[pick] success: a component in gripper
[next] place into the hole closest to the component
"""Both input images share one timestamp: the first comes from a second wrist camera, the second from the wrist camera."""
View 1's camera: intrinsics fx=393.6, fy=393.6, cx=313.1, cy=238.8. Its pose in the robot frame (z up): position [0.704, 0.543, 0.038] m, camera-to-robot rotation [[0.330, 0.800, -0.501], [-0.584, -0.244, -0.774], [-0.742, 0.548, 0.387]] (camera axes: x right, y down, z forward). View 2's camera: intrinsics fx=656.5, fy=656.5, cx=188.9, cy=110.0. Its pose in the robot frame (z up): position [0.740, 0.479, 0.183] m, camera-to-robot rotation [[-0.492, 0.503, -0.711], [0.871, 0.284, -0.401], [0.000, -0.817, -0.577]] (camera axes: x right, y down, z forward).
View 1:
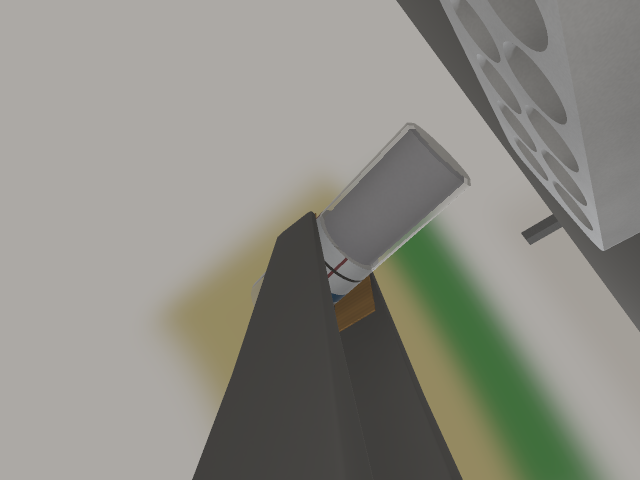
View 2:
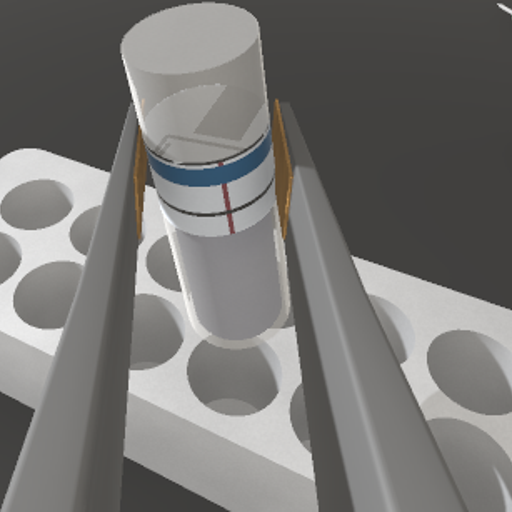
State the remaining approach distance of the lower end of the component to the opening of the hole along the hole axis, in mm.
28.8 mm

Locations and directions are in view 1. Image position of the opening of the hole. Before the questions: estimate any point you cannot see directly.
[533, 83]

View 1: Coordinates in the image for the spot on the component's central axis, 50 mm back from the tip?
[333, 255]

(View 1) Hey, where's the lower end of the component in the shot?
[441, 151]

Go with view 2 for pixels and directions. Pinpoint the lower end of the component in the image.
[238, 306]

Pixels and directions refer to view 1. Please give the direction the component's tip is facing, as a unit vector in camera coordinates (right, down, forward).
[0.63, -0.64, -0.45]

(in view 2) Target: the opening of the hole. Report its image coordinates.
[234, 370]

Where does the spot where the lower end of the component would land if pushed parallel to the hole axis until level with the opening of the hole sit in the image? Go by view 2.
[234, 370]

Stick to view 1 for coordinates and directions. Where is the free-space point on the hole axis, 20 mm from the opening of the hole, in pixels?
[467, 131]

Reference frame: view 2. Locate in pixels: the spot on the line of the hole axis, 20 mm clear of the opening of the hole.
[237, 327]

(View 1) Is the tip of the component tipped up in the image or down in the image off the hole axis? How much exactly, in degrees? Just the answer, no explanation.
Up, 8°

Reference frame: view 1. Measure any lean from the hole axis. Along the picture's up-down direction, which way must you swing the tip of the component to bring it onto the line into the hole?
Downward

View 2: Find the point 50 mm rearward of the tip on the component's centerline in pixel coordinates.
[212, 162]

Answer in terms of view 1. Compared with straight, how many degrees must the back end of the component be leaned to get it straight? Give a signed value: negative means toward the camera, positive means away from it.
-4°

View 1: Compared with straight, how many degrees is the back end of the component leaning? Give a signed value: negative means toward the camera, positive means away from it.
+4°

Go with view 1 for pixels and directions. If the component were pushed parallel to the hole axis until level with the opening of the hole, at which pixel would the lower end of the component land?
[533, 83]
